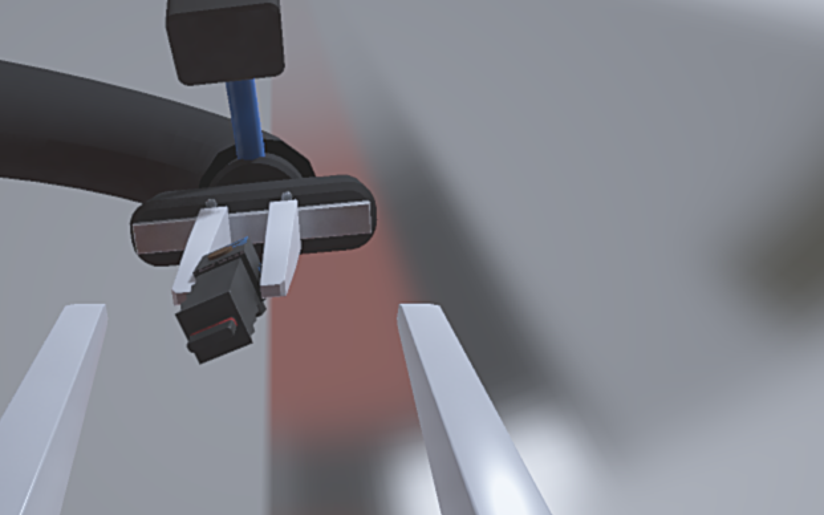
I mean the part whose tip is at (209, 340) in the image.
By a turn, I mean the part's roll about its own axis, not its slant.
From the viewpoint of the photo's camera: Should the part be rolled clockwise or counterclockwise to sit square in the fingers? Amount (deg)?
clockwise, 18°
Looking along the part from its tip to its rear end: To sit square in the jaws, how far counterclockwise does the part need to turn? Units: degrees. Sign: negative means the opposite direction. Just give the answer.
-18
